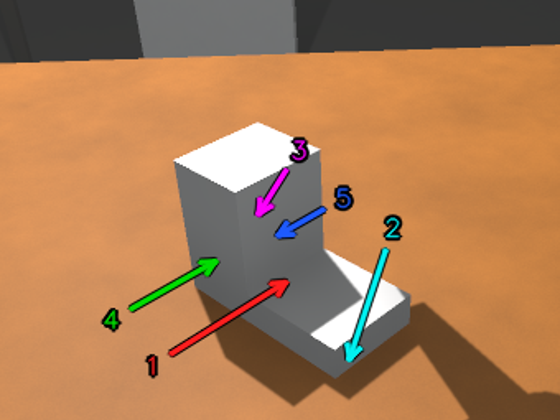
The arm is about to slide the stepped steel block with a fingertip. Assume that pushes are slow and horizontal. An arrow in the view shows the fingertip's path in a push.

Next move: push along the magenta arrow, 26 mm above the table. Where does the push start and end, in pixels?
From (285, 170) to (258, 213)

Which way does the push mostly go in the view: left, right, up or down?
down

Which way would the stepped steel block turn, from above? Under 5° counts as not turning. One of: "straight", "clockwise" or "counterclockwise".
counterclockwise
